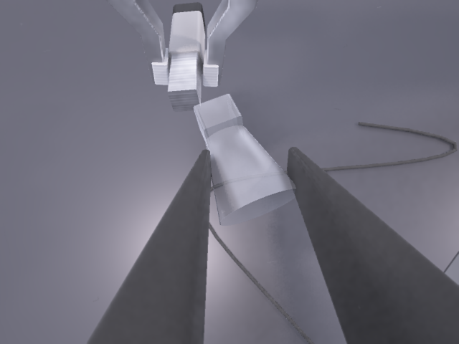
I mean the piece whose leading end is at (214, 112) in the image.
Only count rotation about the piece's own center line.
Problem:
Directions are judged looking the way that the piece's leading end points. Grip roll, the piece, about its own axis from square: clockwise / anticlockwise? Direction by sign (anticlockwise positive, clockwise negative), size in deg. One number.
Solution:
6

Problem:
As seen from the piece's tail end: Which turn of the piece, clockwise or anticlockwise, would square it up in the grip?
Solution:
Clockwise
